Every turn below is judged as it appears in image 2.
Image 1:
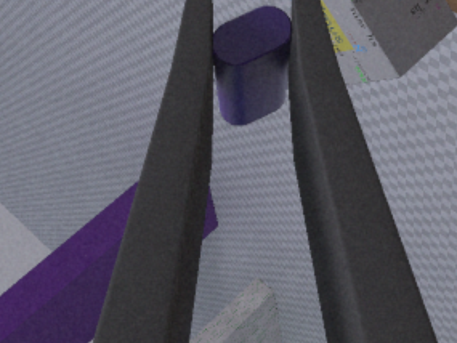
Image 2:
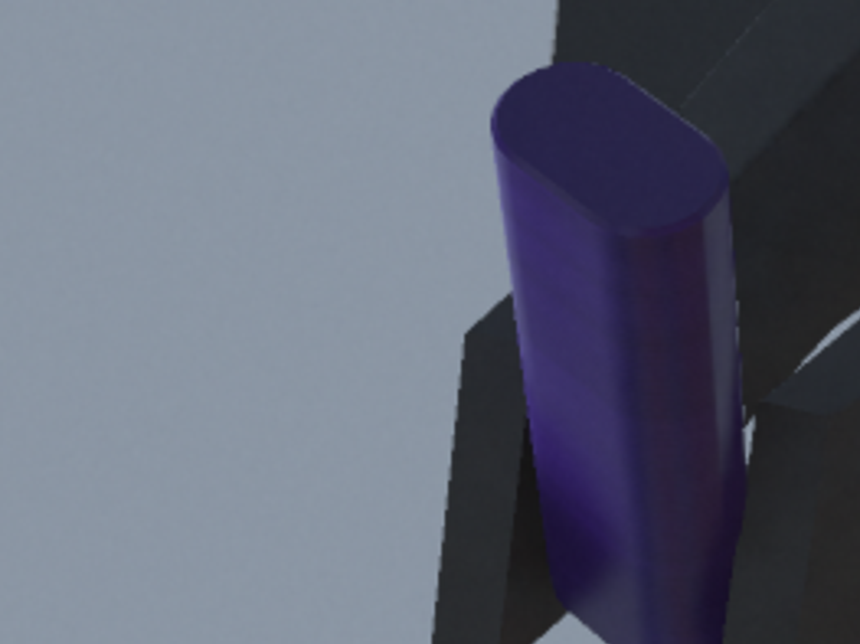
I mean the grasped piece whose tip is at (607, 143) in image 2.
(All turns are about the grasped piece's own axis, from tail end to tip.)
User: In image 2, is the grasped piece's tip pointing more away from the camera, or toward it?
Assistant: Toward
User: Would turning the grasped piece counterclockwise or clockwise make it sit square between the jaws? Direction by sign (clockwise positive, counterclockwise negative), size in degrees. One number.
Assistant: -26
